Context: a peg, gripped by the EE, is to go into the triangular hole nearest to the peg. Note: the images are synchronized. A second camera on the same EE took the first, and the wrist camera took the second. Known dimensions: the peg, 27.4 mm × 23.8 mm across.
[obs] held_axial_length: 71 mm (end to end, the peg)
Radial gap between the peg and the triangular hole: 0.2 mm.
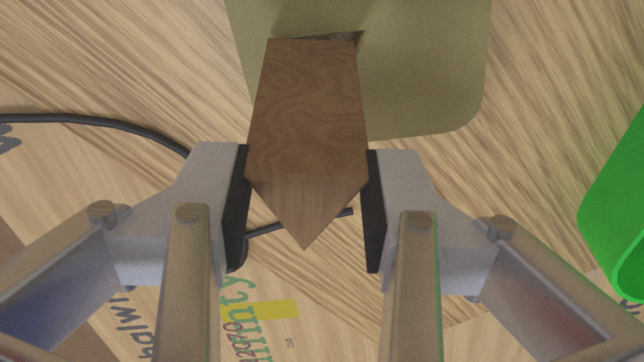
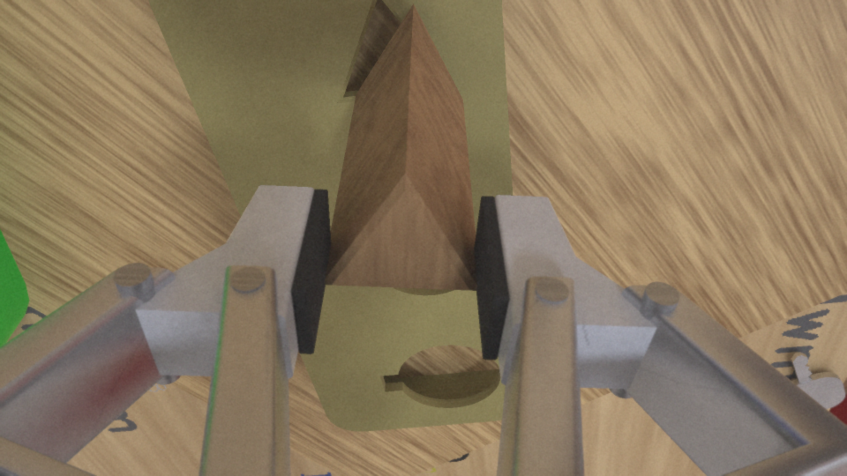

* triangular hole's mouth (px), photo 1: (325, 60)
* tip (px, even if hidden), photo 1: (310, 61)
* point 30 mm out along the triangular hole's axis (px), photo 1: (326, 107)
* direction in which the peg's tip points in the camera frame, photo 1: [-0.01, -0.65, 0.76]
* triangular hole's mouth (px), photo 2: (390, 62)
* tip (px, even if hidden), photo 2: (410, 65)
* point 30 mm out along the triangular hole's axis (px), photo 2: (384, 123)
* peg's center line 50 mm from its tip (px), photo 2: (405, 183)
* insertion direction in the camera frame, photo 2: [0.00, -0.65, 0.76]
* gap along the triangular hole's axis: 1 mm
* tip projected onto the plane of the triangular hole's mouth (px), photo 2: (411, 63)
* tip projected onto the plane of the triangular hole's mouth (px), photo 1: (310, 59)
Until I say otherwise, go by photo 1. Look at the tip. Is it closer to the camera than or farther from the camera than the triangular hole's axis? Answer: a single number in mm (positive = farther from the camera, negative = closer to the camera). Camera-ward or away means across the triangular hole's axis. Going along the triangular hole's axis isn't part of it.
0
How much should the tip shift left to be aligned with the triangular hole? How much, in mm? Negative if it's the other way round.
-5
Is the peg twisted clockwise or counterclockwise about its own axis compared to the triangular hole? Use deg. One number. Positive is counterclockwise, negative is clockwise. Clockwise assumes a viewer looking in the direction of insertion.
-11
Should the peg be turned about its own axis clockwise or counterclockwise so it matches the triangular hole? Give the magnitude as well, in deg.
counterclockwise, 11 degrees
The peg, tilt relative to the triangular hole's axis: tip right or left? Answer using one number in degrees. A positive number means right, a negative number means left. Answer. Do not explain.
0
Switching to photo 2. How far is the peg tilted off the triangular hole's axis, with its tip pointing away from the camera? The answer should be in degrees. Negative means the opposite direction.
0
